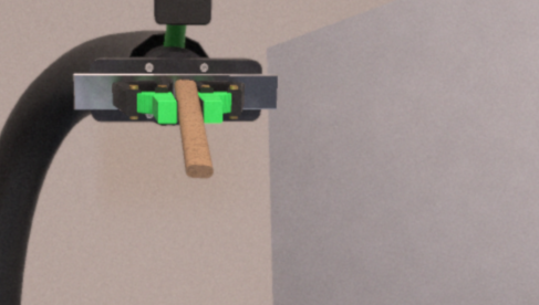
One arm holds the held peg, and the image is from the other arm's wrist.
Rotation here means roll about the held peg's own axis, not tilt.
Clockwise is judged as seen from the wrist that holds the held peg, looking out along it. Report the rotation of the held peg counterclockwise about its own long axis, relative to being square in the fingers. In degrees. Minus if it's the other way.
4
